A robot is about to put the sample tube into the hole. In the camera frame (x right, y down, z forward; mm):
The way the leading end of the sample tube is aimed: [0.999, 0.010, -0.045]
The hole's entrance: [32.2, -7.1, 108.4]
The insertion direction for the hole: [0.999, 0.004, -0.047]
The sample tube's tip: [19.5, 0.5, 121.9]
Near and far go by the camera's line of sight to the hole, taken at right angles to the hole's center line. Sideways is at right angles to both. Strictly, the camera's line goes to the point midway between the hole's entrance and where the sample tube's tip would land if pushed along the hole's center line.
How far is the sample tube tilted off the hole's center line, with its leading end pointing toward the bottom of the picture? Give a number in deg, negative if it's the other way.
0
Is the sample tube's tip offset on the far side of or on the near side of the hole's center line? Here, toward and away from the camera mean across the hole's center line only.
far side
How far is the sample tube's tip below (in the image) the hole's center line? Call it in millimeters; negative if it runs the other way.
8
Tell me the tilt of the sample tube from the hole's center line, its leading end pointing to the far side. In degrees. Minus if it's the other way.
0
